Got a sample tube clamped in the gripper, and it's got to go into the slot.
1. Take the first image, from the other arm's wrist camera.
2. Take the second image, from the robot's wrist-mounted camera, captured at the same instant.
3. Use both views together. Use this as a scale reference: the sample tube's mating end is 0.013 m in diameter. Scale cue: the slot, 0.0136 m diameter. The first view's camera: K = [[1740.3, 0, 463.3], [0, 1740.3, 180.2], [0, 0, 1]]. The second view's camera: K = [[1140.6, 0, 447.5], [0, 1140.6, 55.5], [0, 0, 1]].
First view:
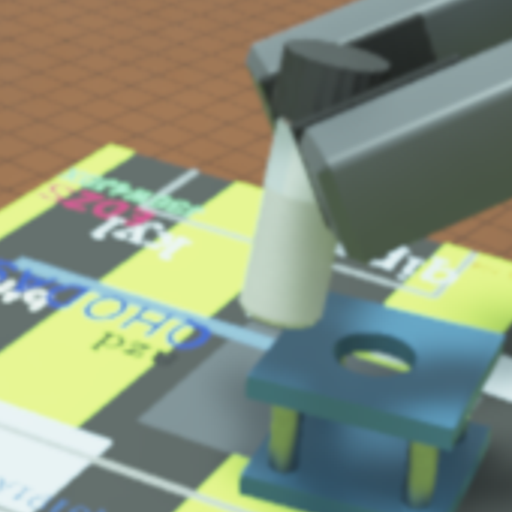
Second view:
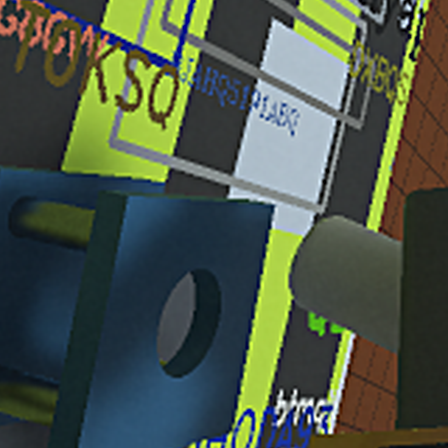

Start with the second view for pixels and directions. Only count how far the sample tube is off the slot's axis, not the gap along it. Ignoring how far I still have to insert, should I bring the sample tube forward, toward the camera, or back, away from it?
I should bring it forward.
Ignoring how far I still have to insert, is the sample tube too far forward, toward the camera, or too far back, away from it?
It's too far back.
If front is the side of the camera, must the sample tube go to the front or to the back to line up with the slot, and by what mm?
To the front, 11.8 mm.
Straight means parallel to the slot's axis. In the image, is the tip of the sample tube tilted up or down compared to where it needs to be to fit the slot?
up
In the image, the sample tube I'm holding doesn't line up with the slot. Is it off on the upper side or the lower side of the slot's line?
upper
